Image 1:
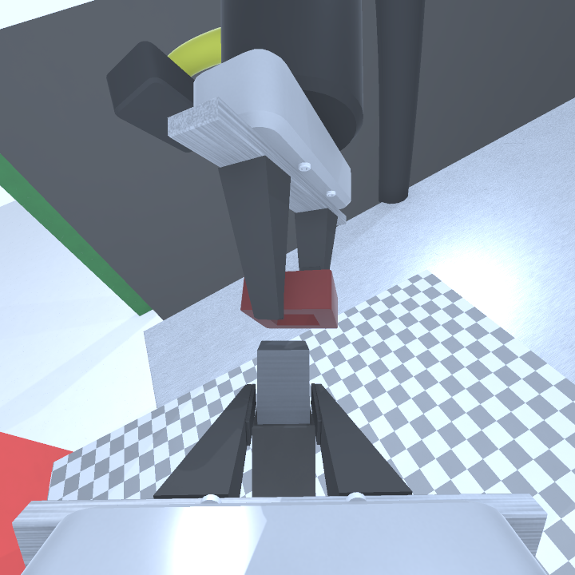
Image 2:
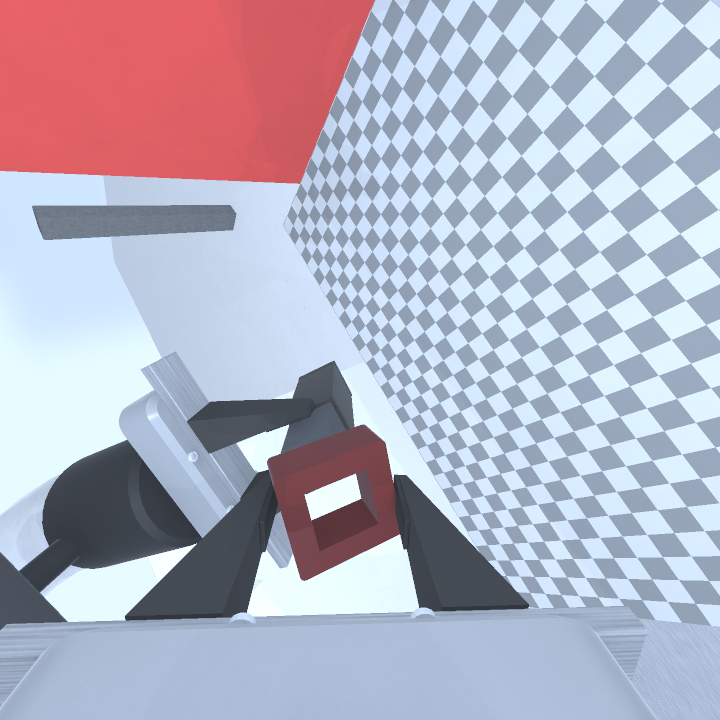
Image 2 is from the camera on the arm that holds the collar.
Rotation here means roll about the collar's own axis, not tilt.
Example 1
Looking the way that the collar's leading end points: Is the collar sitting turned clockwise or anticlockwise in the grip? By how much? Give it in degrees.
anticlockwise, 14°
